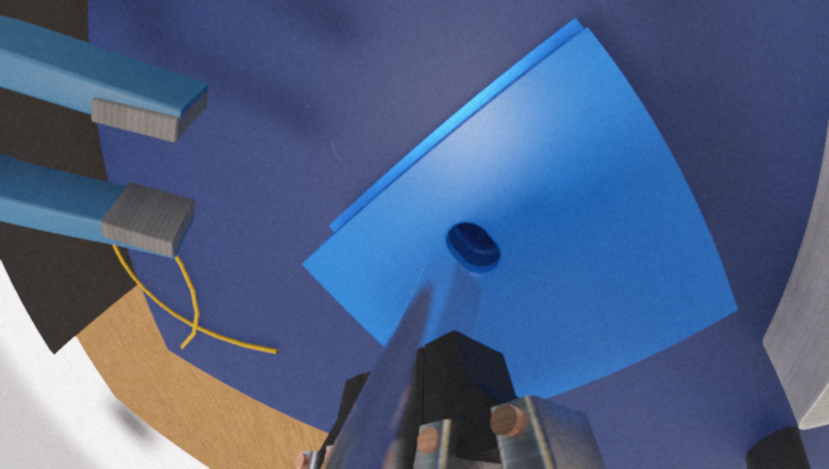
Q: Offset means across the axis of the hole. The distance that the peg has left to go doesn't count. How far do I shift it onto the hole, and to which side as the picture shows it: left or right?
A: 2 mm to the right

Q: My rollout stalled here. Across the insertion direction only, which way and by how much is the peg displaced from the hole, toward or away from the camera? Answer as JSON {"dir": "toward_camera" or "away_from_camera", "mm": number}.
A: {"dir": "away_from_camera", "mm": 3}

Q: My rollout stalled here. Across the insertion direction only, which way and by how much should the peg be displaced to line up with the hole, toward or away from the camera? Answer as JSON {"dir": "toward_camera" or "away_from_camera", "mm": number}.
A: {"dir": "toward_camera", "mm": 3}
